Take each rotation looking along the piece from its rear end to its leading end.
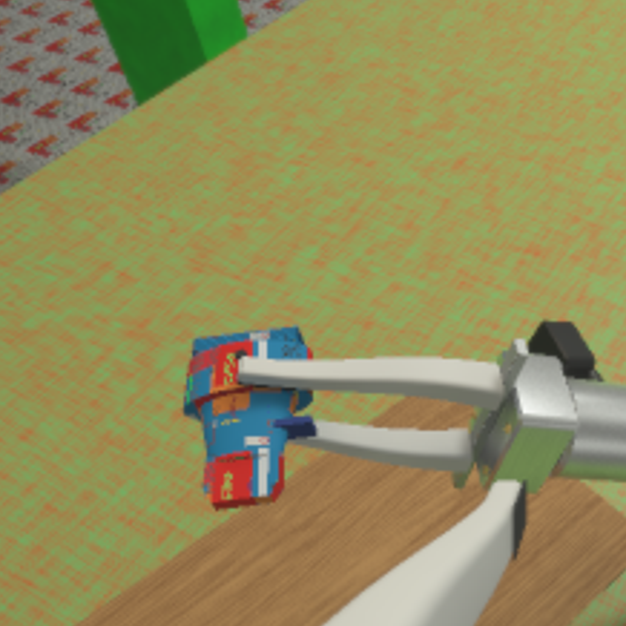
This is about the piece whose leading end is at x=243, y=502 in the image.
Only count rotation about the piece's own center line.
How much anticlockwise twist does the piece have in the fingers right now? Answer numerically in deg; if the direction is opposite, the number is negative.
-21
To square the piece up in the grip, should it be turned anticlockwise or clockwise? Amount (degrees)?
21° anticlockwise
